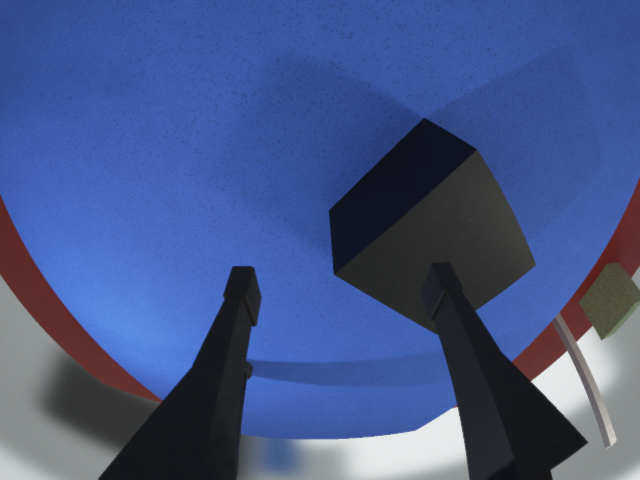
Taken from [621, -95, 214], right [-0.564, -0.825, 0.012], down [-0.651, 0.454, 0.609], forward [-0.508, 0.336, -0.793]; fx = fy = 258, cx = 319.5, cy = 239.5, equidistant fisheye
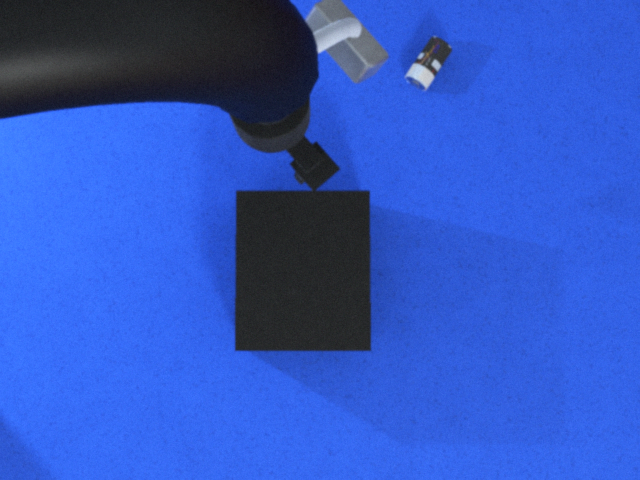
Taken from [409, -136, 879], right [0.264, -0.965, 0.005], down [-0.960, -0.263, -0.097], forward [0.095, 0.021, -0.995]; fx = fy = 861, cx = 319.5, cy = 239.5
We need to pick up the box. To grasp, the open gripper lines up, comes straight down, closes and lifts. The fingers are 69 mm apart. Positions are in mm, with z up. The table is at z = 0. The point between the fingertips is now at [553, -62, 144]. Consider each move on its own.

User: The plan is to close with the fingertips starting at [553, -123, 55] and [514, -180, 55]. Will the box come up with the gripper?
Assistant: No

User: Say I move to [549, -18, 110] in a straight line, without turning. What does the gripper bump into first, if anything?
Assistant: Nothing

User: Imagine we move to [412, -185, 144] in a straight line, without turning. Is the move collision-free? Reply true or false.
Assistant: true

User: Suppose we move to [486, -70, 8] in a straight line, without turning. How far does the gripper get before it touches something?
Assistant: About 65 mm
